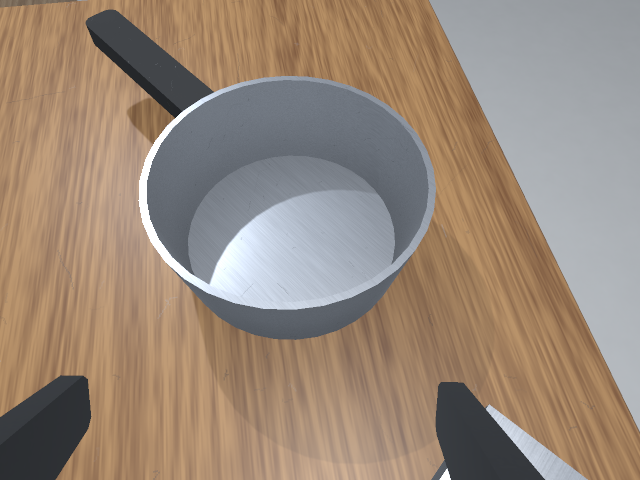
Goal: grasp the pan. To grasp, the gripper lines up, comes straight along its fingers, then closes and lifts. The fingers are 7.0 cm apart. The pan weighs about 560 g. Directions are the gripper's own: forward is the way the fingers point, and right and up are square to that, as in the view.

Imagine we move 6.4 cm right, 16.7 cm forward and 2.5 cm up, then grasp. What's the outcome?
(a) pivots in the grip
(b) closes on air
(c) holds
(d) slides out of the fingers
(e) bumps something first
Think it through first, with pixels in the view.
Open fingertips: (353, 184) and (488, 186)
Their height above the table: 4.5 cm
Way in: clear.
The fingers overlap it by 2.3 cm from their tips.
Width at the pads: 0.6 cm
Once gripped, the pads press on it about 5° from head-on.
Weight: about 560 g
Center of mass: (282, 208)
That's more twist than the pads can resist.
Answer: a

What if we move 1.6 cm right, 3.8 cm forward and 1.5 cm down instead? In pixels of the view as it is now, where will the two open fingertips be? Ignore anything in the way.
(211, 375) and (457, 379)

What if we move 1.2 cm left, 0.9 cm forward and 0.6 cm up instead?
(52, 347) and (374, 353)

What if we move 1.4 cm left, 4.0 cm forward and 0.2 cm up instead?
(100, 315) and (352, 319)

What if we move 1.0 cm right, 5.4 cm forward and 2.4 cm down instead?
(205, 375) and (424, 379)

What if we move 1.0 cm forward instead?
(110, 373) and (426, 378)

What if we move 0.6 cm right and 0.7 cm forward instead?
(133, 383) and (458, 388)
